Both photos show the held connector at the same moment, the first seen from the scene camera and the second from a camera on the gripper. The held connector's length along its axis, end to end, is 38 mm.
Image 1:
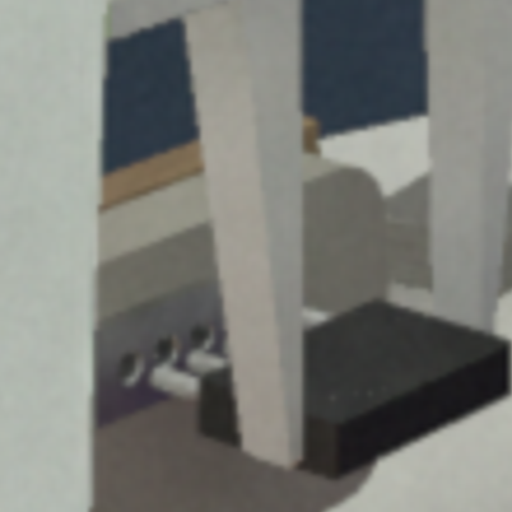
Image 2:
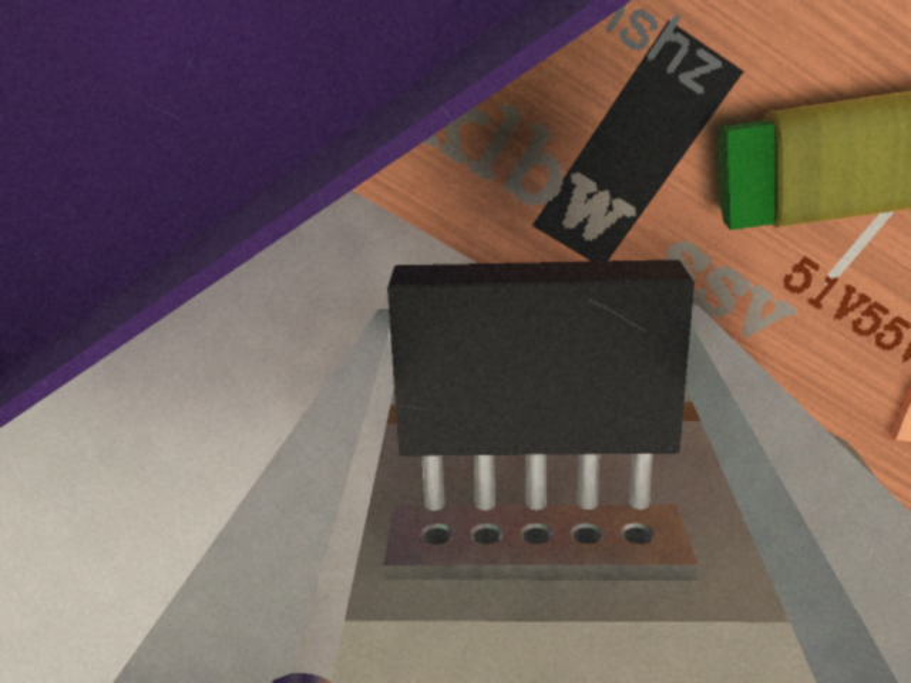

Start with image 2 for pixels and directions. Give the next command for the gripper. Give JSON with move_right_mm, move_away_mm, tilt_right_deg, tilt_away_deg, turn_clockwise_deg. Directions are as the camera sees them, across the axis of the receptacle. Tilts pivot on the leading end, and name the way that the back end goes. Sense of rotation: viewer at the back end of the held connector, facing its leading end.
{"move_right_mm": 0.1, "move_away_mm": -0.2, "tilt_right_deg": 0, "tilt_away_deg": 0, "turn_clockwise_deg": 0}
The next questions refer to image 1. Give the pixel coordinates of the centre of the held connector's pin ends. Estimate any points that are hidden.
[229, 345]
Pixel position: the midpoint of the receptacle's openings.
[202, 335]
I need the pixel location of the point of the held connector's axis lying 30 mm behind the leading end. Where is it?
[382, 395]
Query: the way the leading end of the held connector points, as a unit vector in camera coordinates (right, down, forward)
[-0.75, -0.15, 0.65]
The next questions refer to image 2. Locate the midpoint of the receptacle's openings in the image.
[536, 533]
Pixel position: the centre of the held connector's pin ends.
[536, 503]
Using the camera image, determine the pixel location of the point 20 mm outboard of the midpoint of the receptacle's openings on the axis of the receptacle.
[537, 424]
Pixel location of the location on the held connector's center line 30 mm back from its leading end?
[537, 328]
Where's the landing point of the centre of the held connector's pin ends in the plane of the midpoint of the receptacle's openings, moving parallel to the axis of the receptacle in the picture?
[535, 532]
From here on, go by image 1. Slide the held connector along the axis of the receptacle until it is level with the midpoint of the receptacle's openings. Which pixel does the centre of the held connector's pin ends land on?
[202, 336]
